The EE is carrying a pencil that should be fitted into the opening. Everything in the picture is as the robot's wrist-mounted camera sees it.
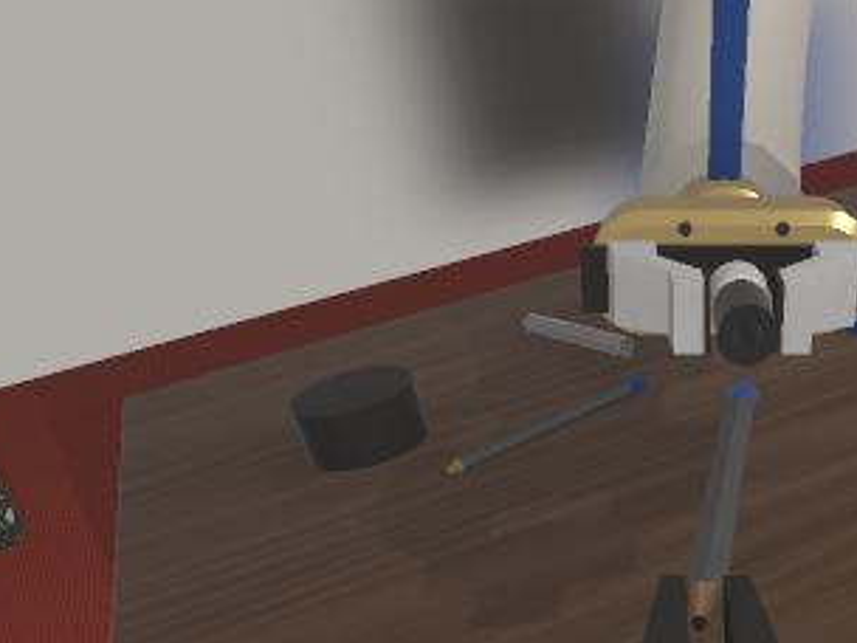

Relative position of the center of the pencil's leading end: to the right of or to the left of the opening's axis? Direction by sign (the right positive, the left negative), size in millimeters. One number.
-4.8
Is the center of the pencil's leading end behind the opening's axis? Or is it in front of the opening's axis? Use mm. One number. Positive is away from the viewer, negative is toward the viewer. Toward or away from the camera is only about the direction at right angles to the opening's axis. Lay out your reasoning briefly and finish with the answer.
Leading end at (742, 393), opening at (747, 335)
Gap along the axis ≈ 27.1 mm
Pushed straight in, it lands at (736, 363)
Its miss has a component of 24.1 px away from the viewer
Scale that way ≈ 3.44 px/mm
Offset = 24.1 / 3.44 = 7.0 mm
So: 7.0
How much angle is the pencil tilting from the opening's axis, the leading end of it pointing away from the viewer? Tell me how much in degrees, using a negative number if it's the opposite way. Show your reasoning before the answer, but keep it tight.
If it were straight, the pencil would be seen about 19° from end-on
It's seen about 18° from end-on
Its back end leans 19 - 18 = 1° toward the viewer, so its leading end points away from the viewer
So: 1
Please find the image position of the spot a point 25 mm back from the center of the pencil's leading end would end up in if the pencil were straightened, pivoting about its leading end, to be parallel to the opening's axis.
(748, 427)
